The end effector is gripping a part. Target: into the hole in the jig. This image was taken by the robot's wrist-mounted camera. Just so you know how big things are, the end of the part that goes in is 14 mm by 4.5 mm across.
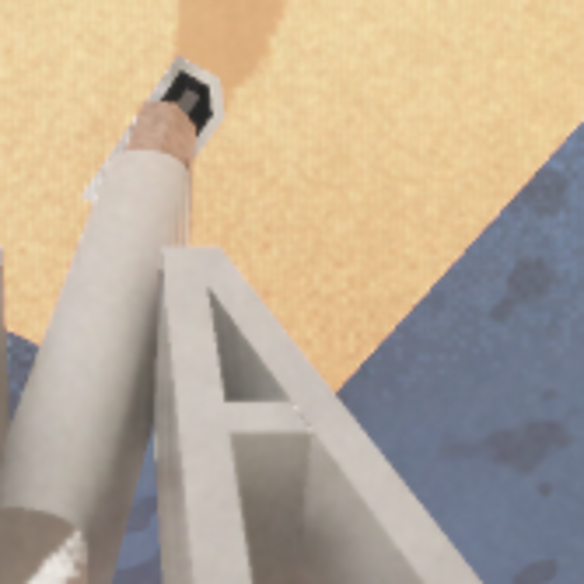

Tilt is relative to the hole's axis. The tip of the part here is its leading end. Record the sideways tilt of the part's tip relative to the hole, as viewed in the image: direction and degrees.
Right, 13°
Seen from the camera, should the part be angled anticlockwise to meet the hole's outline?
No
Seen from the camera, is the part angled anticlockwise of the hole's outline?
Yes
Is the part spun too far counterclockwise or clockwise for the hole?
Counterclockwise
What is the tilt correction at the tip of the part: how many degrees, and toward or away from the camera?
5° away from the camera
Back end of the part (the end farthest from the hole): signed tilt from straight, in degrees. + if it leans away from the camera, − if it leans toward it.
5°
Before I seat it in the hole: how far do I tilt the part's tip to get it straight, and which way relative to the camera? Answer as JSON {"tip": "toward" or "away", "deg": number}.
{"tip": "away", "deg": 5}
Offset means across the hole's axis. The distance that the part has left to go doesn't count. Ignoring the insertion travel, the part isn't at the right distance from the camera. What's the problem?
It's too close to the camera.
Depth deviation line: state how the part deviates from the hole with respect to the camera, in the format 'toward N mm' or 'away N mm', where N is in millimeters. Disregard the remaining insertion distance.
toward 0.7 mm
